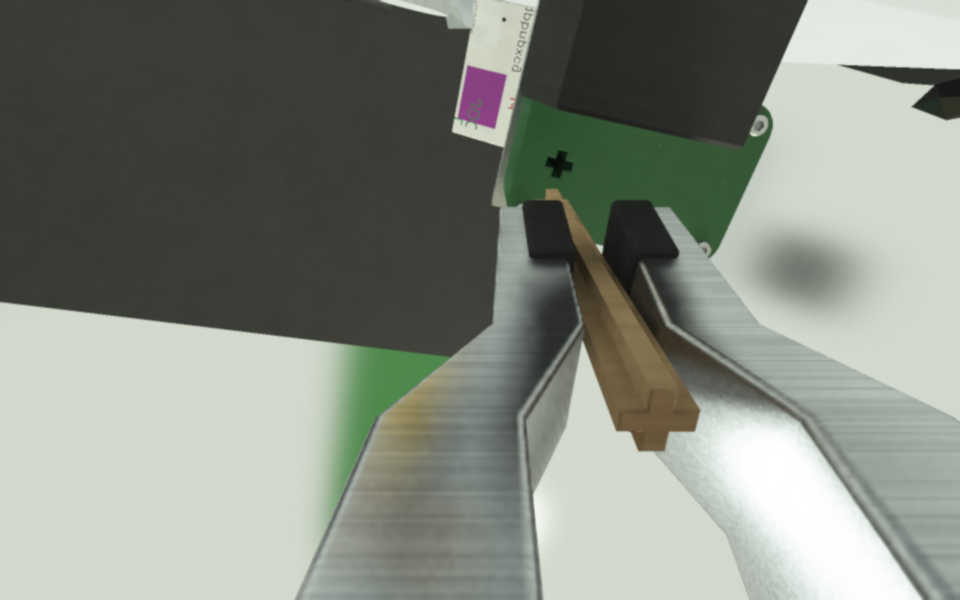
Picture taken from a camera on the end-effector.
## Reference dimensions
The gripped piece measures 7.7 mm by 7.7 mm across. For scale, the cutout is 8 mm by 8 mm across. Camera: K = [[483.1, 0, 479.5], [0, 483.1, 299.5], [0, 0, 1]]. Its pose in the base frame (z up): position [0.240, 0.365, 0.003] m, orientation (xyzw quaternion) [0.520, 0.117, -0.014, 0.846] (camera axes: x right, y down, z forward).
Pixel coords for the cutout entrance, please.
(559, 164)
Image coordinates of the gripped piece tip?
(550, 204)
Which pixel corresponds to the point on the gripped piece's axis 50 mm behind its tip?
(594, 293)
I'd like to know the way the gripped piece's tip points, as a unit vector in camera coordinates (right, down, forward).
[0.00, -0.44, 0.90]
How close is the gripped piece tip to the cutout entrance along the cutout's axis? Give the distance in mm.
Unclear when looking along the axis: about 28 to 44 mm. A side view would help.
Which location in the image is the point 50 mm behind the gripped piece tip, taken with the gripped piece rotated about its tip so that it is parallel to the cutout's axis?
(594, 293)
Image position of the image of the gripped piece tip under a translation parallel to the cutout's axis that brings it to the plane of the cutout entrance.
(537, 177)
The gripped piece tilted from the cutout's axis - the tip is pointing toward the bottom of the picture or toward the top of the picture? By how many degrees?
0 degrees
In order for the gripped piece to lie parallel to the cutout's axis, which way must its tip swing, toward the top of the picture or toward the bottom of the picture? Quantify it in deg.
0 degrees
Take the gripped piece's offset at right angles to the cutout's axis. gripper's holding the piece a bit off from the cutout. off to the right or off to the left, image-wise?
to the left
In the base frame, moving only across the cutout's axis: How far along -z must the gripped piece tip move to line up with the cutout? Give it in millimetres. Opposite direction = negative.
5
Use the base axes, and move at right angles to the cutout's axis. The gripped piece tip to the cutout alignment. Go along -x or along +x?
+x
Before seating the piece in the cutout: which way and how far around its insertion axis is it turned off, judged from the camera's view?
counterclockwise 12°
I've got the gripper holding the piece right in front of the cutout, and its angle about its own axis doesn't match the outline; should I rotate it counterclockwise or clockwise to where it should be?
Rotate it 12° clockwise.
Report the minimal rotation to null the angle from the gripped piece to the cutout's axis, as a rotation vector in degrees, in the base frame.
[0, 0, 0]
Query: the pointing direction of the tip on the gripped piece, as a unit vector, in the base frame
[0.10, -0.99, 0.00]
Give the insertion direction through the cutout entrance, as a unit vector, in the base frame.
[0.10, -0.99, 0.00]
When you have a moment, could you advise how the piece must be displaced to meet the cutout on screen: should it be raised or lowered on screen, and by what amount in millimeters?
Raised, 4 mm
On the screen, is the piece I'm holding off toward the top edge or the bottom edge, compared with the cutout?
bottom
